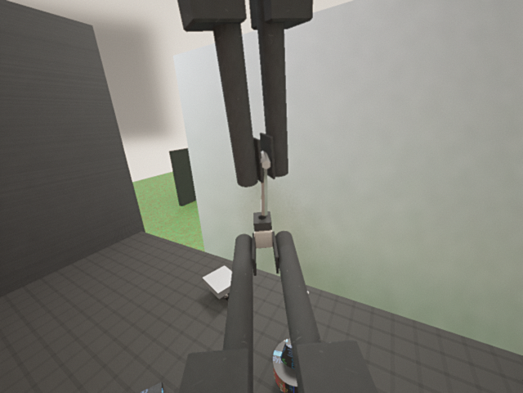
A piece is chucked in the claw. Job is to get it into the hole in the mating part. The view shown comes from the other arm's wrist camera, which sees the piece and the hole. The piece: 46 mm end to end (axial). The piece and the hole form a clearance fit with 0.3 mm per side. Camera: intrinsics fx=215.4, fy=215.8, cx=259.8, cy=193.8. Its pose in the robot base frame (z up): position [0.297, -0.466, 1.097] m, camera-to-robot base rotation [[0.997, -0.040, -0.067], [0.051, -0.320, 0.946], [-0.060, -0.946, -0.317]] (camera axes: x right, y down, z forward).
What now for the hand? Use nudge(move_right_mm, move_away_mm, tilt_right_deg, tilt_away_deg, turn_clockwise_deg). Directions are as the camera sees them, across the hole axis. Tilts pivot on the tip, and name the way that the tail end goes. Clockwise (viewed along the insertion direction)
nudge(-1.9, -3.1, -2, 0, 3)

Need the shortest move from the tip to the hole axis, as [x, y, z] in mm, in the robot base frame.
[-1.7, -3.2, -0.6]

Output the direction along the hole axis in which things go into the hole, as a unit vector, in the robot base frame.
[0.00, 0.19, -0.98]

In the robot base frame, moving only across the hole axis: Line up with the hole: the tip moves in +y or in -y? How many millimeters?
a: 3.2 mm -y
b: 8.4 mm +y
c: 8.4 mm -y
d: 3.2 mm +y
a

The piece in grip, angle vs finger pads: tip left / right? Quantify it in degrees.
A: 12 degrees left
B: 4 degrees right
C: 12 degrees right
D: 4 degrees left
D

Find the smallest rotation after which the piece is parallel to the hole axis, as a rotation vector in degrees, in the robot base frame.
[0, -2, 0]
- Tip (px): (264, 214)
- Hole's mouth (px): (262, 217)
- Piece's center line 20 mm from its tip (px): (264, 189)
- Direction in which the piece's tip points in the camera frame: [0.02, 0.87, 0.48]
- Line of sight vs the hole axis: 55 degrees

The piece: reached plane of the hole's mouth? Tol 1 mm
Yes
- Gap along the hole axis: 0.2 mm
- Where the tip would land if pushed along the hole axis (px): (264, 214)
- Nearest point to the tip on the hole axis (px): (262, 216)
